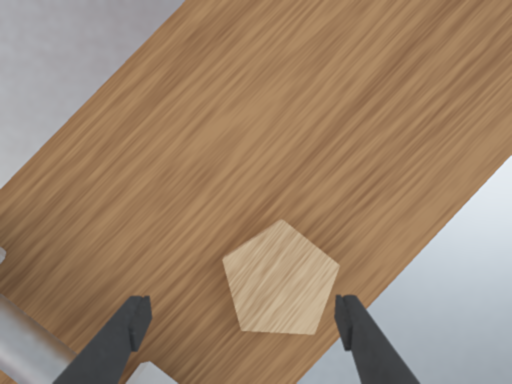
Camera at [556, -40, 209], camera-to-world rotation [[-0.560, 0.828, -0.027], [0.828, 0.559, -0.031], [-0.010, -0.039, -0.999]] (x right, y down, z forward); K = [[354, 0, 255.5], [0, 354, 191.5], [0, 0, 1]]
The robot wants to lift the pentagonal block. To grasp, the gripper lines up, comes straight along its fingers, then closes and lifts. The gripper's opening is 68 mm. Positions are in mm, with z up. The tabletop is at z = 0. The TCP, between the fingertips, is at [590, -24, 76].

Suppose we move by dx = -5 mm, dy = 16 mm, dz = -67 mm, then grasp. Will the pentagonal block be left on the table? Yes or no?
No

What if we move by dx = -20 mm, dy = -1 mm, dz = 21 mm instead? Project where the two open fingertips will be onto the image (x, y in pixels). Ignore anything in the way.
[165, 270] and [382, 269]

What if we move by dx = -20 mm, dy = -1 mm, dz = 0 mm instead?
[179, 259] and [361, 258]

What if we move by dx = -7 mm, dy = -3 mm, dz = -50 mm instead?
[184, 264] and [317, 263]

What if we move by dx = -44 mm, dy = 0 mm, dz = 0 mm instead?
[218, 207] and [400, 206]
